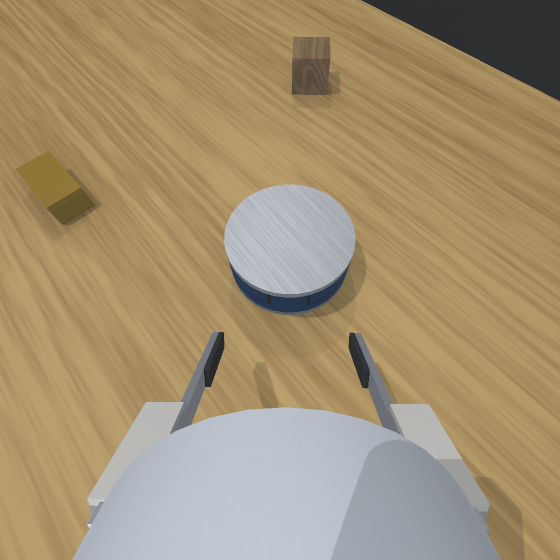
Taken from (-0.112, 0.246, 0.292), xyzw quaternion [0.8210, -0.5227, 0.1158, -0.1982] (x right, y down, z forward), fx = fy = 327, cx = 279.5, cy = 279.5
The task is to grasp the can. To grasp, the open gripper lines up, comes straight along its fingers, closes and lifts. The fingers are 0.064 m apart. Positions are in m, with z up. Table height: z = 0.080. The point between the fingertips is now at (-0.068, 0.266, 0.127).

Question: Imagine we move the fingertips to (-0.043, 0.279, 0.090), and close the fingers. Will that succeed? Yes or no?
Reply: No
